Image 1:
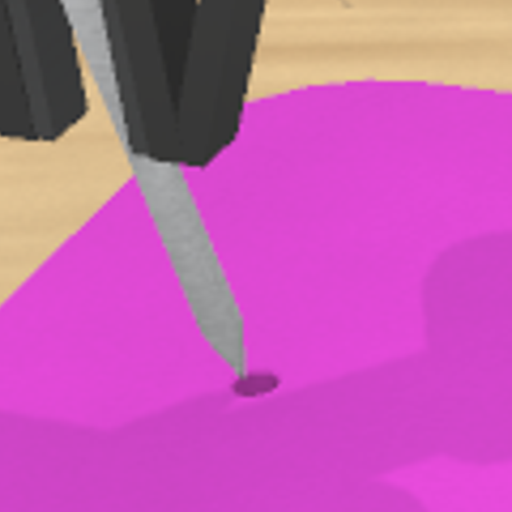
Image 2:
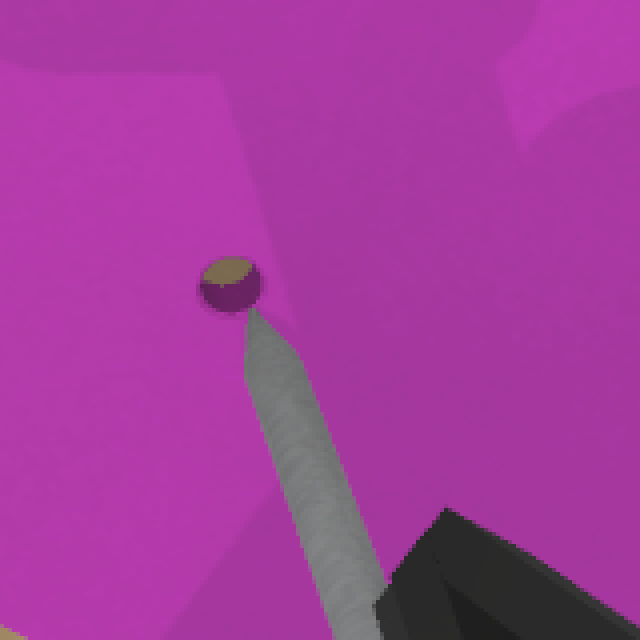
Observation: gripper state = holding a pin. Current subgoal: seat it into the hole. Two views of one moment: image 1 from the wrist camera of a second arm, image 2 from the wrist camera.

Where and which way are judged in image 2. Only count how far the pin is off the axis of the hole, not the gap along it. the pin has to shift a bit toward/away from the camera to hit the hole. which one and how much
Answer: toward, 1.0 mm
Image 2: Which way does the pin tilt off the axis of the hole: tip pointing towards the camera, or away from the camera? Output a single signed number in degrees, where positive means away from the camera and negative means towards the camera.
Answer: -10.1
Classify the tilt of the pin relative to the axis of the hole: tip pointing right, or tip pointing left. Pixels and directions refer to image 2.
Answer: left
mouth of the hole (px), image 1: [254, 381]
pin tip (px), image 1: [242, 375]
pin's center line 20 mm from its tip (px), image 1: [158, 172]
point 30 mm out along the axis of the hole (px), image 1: [189, 42]
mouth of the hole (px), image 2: [232, 288]
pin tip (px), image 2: [252, 311]
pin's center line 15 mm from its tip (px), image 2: [320, 500]
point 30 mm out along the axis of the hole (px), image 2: [329, 623]
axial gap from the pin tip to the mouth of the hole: 1.3 mm
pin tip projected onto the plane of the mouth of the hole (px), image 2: [248, 299]
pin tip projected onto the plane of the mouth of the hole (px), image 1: [245, 389]
